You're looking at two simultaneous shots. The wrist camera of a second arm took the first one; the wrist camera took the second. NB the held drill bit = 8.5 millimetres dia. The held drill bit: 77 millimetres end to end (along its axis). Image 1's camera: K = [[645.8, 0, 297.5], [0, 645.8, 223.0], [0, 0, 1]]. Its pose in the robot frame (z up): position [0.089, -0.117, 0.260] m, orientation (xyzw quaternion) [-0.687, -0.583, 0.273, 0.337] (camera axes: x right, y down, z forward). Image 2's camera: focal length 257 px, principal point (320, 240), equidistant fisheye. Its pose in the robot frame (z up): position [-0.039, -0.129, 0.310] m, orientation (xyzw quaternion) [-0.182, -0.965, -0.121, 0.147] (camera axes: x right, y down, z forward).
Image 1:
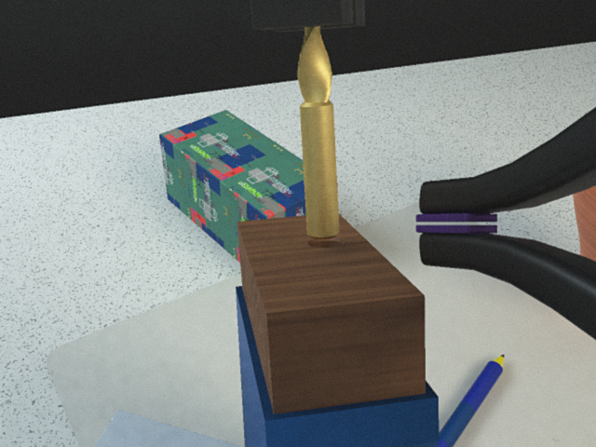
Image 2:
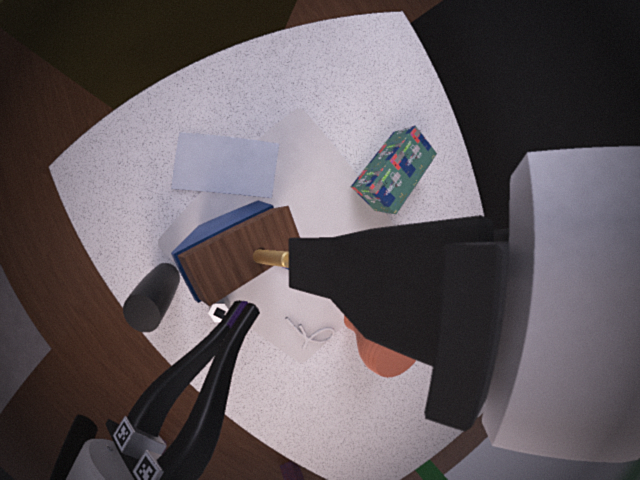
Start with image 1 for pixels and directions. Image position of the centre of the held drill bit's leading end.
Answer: (323, 235)
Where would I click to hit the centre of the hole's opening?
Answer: (326, 242)
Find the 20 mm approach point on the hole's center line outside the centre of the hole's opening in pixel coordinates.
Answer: (322, 169)
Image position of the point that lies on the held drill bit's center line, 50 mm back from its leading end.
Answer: (312, 38)
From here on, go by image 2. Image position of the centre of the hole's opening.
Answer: (261, 255)
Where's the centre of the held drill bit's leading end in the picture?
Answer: (258, 256)
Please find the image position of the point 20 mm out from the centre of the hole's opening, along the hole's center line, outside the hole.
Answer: (278, 256)
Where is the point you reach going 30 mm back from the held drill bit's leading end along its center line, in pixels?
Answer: (283, 259)
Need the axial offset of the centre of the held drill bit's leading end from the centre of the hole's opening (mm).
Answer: 3 mm
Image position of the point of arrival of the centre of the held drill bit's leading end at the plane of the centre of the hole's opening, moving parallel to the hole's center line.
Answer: (256, 256)
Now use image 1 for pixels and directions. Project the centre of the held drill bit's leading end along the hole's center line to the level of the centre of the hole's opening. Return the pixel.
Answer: (324, 246)
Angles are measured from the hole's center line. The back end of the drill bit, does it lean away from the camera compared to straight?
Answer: No
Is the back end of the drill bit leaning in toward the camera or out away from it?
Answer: toward
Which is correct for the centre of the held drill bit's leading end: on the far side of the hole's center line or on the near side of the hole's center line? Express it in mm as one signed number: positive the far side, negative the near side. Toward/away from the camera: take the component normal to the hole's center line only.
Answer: -4
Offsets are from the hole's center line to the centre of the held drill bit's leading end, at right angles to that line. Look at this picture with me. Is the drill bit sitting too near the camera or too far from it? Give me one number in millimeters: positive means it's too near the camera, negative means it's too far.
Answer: +4 mm
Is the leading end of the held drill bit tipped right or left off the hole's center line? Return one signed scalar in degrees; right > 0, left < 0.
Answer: 0
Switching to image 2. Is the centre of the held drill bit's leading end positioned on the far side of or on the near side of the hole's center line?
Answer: Near side
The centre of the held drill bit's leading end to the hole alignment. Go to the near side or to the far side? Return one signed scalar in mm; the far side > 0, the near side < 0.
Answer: 4
